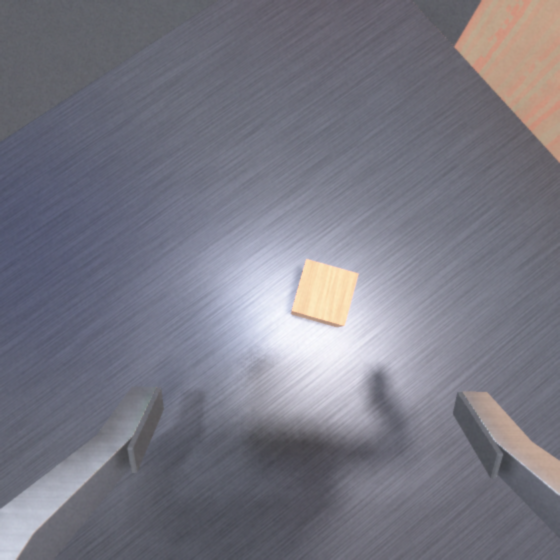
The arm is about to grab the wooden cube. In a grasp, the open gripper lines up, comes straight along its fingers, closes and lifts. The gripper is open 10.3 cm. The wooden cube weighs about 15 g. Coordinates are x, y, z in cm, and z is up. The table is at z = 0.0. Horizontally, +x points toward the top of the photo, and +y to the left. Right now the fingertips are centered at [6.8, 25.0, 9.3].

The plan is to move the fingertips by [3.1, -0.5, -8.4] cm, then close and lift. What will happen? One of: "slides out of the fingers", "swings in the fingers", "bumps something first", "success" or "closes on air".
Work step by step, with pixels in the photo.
Open fingertips: [217, 321] and [395, 324]
Their height above the table: 0.9 cm
Way in: clear.
The fingers overlap it by 1.3 cm from their tips.
They meet a corner or a slope.
That's too steep for friction to hold.
Answer: slides out of the fingers
